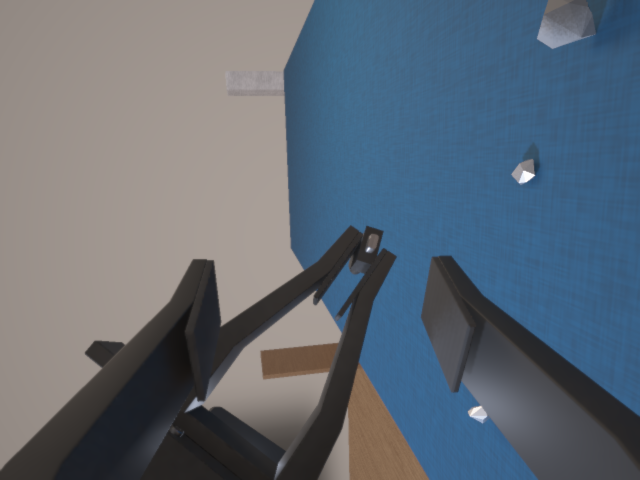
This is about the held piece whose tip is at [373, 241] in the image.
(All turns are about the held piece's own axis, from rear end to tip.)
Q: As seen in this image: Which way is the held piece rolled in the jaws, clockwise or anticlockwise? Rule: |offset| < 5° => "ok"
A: anticlockwise
